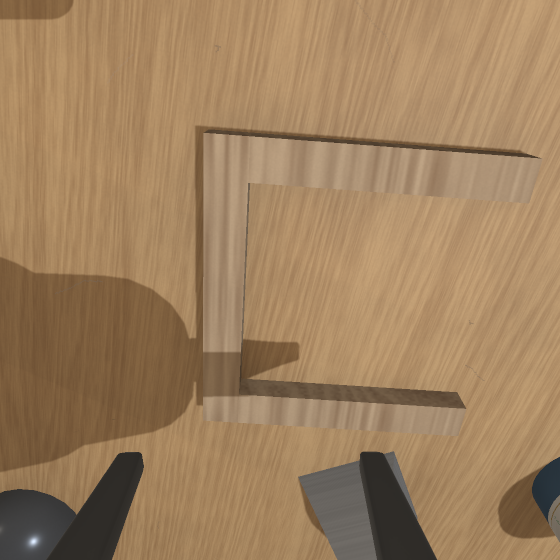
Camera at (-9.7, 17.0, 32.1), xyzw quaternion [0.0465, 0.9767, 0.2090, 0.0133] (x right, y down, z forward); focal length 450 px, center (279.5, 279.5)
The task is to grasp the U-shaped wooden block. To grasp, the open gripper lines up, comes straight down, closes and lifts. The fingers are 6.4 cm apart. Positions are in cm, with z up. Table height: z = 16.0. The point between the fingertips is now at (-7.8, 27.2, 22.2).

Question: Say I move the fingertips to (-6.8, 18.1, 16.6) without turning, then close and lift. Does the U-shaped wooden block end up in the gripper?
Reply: No.

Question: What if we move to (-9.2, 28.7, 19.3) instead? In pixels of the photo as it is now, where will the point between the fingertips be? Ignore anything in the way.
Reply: (300, 428)

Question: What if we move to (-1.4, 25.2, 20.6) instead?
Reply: (46, 388)

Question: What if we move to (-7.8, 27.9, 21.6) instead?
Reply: (255, 464)

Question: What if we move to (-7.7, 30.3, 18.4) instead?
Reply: (266, 446)

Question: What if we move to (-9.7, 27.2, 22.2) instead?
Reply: (317, 455)
